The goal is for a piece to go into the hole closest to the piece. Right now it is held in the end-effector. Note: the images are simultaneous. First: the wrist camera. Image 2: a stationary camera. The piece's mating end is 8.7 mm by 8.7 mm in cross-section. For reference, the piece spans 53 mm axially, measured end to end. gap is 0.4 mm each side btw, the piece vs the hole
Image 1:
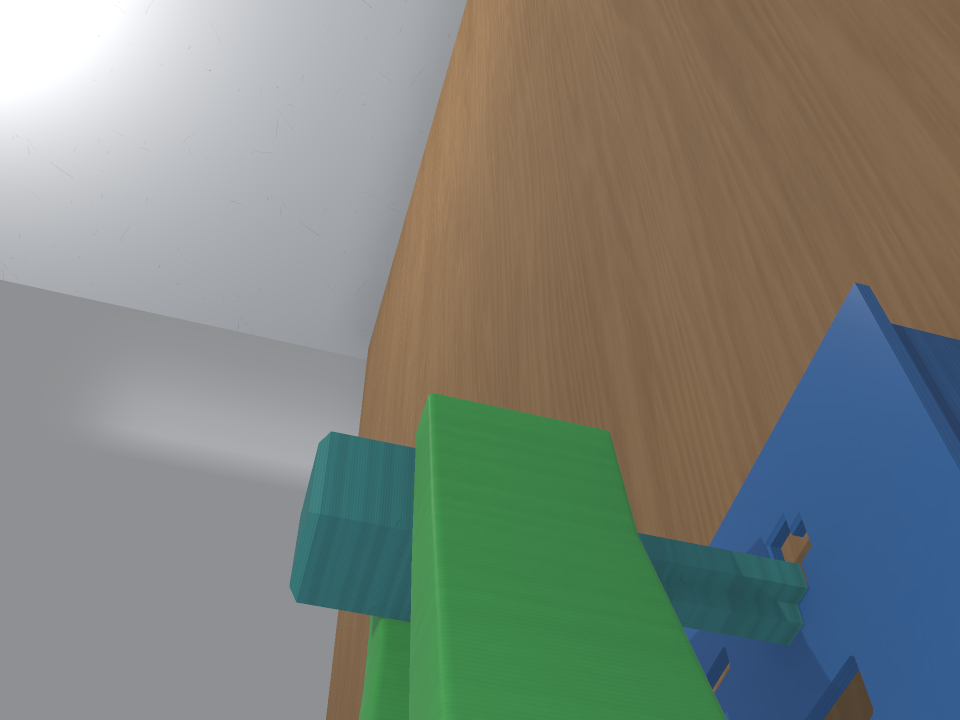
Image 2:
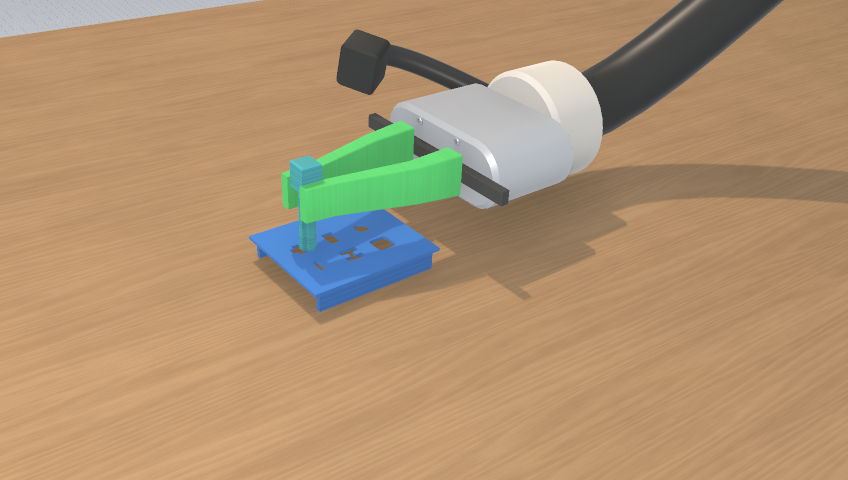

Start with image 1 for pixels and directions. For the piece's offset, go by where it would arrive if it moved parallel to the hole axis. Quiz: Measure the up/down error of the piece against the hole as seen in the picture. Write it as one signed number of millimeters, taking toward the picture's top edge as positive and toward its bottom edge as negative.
-4.3 mm
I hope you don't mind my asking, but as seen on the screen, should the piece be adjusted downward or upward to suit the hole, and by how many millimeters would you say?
Upward, 4.3 mm
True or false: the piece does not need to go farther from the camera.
False
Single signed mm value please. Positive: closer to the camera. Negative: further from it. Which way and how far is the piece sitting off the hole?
2.3
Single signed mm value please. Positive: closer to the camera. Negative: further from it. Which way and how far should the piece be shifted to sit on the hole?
-2.3
